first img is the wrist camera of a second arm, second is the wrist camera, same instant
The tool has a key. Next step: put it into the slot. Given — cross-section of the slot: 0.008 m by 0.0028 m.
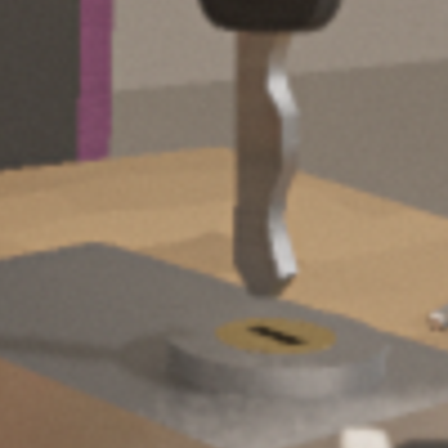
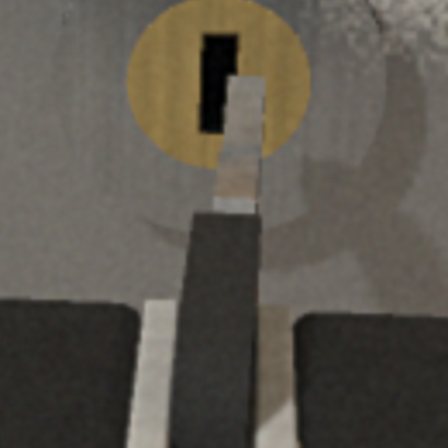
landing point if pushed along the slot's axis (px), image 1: (264, 339)
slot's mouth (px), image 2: (218, 83)
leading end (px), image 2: (247, 105)
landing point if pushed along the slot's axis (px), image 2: (247, 81)

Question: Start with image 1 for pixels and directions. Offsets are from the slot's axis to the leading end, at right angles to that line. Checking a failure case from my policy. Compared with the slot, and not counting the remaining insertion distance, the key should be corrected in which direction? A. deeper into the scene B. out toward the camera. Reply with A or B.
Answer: A

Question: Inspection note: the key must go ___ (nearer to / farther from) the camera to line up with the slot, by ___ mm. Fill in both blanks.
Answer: Farther from, 2 mm
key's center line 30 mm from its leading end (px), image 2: (224, 334)
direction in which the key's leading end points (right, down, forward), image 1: [0.02, 0.98, 0.18]
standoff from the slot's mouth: 5 mm
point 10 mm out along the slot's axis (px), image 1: (279, 250)
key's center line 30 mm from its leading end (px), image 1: (267, 28)
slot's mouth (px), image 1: (275, 335)
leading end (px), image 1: (265, 296)
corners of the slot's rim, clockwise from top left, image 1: (242, 329), (260, 325), (309, 342), (291, 346)
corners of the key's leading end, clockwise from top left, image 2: (230, 89), (265, 91), (264, 120), (228, 118)

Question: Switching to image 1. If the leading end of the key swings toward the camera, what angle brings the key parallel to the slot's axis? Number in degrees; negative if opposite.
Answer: -5

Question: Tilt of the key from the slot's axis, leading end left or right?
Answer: right

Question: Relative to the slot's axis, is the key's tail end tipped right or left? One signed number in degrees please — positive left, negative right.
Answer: 2
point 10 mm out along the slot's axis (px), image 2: (215, 132)

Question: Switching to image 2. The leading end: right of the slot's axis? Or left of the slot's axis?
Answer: right

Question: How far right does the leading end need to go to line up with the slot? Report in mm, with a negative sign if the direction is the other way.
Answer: -2

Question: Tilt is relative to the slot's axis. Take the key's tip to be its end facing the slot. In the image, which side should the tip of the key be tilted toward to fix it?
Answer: Left

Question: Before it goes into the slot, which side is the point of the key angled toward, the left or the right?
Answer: It's angled toward the right.
